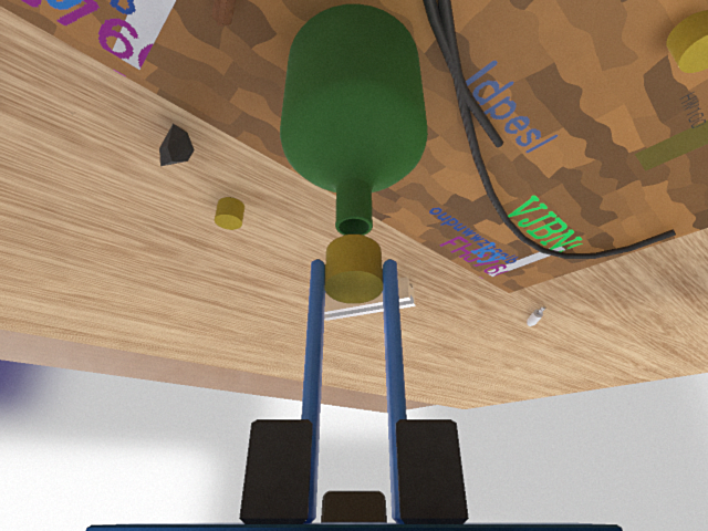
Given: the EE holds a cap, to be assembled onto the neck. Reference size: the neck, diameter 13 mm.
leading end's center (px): (353, 251)
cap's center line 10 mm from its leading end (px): (354, 277)
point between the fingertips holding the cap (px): (353, 266)
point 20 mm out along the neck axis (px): (354, 279)
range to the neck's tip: 14.1 cm
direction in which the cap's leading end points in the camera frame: [-0.01, -0.80, 0.60]
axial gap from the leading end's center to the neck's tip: 14 mm
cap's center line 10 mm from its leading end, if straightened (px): (353, 280)
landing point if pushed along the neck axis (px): (353, 216)
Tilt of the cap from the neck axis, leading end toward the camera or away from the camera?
away
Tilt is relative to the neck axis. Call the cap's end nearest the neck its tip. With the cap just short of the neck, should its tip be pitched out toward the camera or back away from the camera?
Out toward the camera
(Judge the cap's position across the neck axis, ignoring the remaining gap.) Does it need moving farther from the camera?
Yes.
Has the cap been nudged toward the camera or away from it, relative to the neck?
Toward it
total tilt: 9°
